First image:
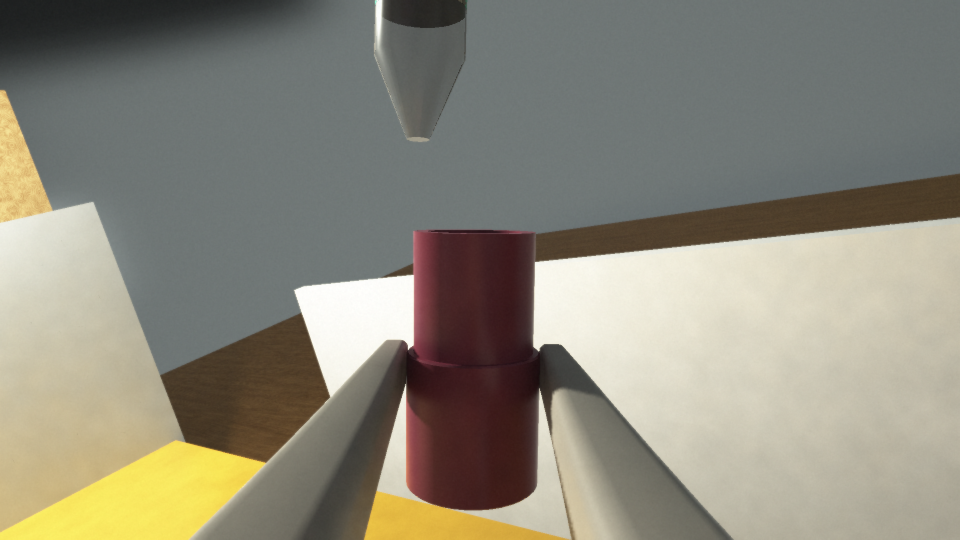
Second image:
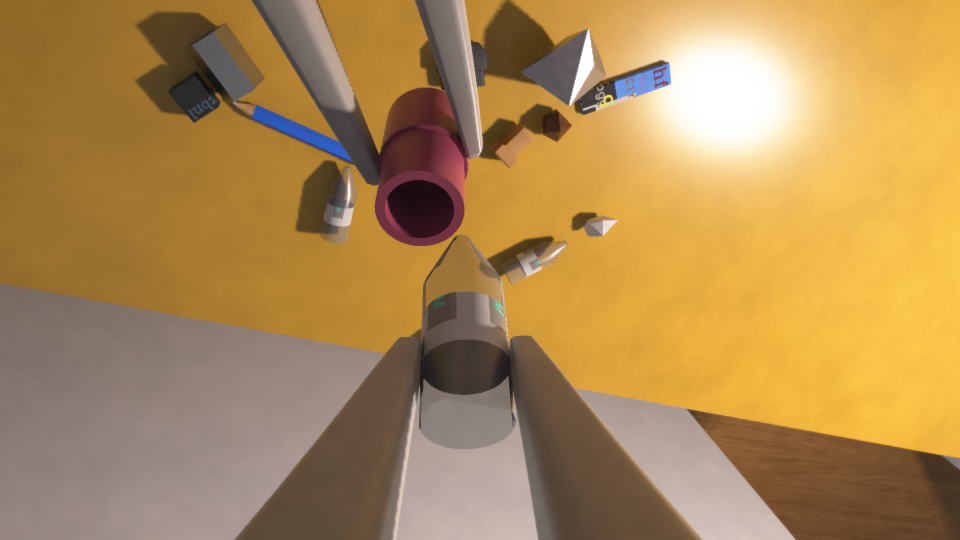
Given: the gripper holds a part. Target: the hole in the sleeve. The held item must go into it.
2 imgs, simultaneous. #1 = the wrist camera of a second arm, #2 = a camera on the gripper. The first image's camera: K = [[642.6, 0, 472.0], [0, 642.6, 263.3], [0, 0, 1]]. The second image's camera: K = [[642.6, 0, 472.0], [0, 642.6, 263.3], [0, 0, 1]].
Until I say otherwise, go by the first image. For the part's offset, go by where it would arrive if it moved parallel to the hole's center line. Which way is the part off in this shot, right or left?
It's off to the left.
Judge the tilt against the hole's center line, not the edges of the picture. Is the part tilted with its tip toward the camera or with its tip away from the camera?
It's tilted 6° with its tip toward the camera.
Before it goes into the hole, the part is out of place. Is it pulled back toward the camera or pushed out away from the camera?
Pushed out
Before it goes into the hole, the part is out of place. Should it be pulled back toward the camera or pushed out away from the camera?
Pulled back
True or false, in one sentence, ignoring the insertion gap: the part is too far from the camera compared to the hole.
True, it is too far from the camera.
